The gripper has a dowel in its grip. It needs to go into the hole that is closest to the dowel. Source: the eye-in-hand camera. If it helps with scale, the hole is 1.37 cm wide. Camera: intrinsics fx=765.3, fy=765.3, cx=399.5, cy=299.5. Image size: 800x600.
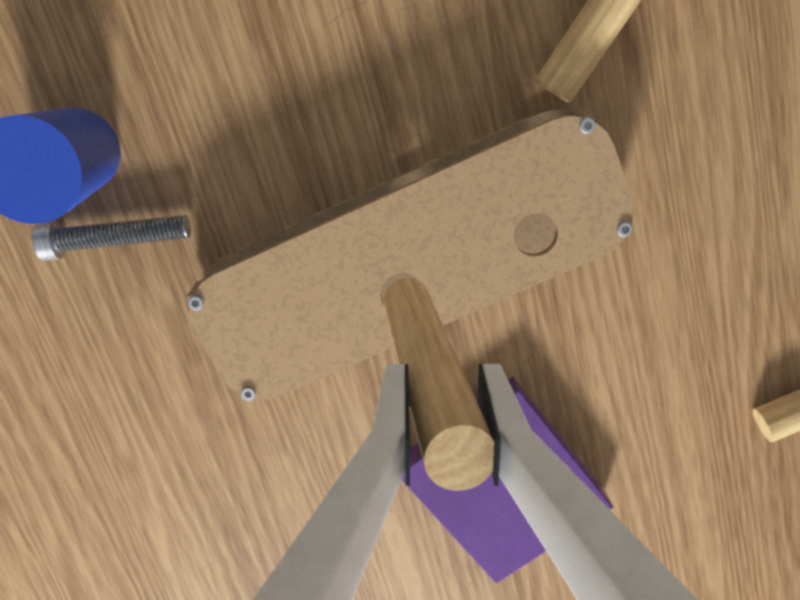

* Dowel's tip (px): (406, 300)
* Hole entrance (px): (402, 294)
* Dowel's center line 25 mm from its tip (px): (417, 332)
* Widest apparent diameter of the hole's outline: 44 px
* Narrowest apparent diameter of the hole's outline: 41 px
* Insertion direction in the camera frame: [-0.04, -0.33, 0.94]
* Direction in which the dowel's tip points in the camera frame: [-0.10, -0.32, 0.94]
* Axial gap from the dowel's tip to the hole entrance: 22 mm
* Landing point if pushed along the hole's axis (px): (402, 276)

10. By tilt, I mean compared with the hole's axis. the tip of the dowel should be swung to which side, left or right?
right

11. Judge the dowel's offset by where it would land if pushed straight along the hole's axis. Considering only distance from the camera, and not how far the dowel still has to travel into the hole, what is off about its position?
It is too close to the camera

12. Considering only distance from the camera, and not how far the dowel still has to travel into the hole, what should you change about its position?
Move it farther from the camera
